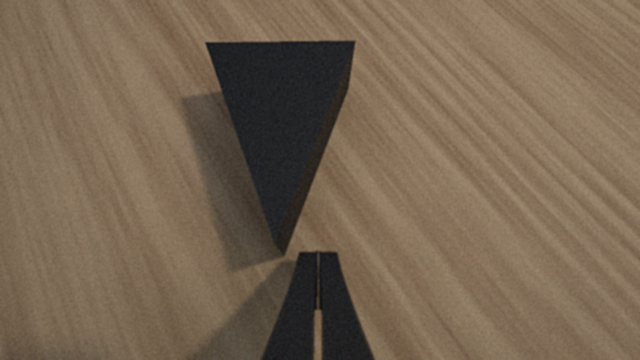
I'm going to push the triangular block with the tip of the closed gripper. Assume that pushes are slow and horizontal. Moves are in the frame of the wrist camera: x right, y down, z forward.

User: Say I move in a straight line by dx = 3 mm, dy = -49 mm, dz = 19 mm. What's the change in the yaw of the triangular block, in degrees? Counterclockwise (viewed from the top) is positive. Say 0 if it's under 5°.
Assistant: 0

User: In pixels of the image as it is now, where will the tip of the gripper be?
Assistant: (325, 134)

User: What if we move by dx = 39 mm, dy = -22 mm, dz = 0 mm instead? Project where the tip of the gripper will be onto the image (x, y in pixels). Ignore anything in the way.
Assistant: (422, 197)
